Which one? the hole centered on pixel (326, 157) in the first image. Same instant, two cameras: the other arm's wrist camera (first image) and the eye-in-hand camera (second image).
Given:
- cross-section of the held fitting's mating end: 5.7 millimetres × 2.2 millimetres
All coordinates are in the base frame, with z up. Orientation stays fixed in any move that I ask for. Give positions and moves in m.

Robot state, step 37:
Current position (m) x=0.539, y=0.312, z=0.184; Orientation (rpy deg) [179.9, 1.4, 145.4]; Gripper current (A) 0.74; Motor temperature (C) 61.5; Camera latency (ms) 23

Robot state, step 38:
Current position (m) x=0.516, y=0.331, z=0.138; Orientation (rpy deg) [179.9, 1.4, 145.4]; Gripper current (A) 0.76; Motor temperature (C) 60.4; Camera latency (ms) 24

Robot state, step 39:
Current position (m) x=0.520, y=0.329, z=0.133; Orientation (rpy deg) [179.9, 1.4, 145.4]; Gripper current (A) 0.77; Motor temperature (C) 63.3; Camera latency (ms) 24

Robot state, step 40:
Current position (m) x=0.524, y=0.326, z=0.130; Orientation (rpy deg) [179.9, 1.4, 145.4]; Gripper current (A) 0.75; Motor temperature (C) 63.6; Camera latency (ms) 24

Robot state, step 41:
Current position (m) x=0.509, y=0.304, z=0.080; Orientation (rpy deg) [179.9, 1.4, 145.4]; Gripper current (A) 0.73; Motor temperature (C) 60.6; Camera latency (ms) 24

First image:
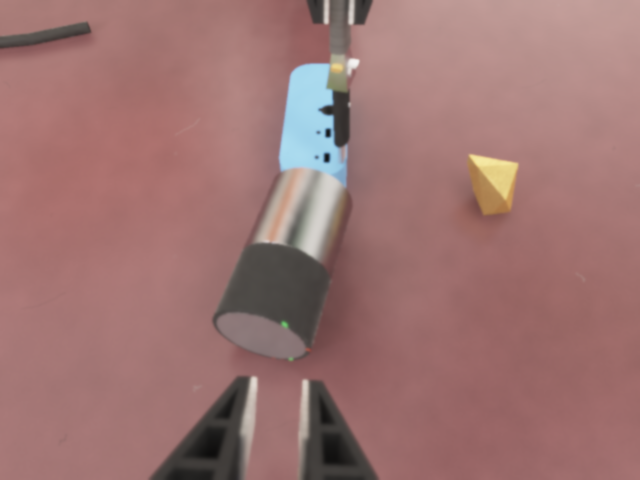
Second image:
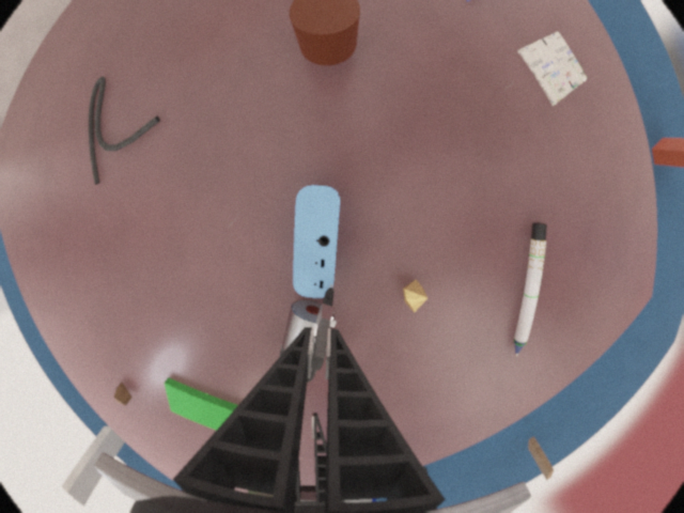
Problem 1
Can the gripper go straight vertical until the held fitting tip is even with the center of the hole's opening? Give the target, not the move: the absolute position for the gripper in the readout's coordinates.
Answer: x=0.509, y=0.304, z=0.079

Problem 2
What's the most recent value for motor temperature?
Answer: 60.6 C

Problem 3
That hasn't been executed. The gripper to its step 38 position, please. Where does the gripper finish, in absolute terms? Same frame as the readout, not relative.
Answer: x=0.516, y=0.331, z=0.138
